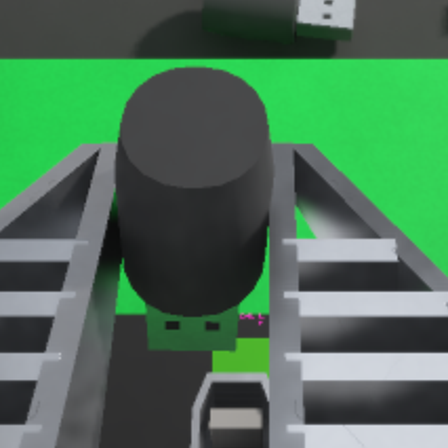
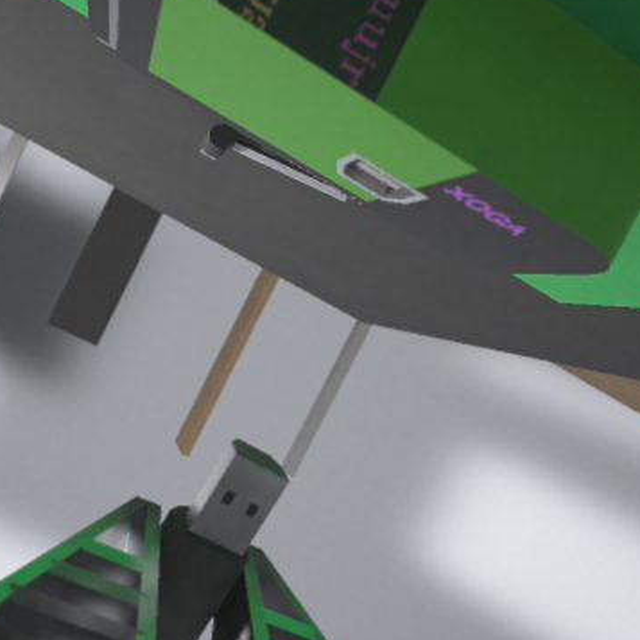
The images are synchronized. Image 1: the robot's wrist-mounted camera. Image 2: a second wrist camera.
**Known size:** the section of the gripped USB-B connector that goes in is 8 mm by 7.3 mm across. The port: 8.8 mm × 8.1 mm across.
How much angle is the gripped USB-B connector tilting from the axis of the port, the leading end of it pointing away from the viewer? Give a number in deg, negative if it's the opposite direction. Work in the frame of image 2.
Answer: -5

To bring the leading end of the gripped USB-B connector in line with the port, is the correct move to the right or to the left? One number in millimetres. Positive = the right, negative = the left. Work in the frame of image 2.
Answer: -3

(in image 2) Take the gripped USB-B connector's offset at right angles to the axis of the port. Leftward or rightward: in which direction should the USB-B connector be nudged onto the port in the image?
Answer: Leftward

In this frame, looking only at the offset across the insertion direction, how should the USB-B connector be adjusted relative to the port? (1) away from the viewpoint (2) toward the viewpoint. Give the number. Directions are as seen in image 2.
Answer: 2

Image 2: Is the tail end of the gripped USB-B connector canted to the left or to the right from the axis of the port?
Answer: left

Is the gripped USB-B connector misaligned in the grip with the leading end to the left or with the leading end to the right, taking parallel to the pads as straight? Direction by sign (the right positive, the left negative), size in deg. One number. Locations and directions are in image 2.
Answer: 3
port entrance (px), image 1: [235, 416]
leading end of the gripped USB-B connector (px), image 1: [194, 312]
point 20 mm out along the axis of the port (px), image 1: [231, 370]
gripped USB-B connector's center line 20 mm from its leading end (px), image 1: [194, 206]
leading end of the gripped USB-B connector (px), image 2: [258, 455]
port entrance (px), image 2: [375, 181]
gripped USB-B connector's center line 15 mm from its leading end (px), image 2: [200, 549]
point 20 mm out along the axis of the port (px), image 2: [302, 324]
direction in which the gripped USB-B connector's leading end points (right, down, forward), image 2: [0.51, -0.85, -0.14]
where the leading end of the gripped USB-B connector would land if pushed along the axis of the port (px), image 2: [393, 193]
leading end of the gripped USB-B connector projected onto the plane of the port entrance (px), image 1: [211, 412]
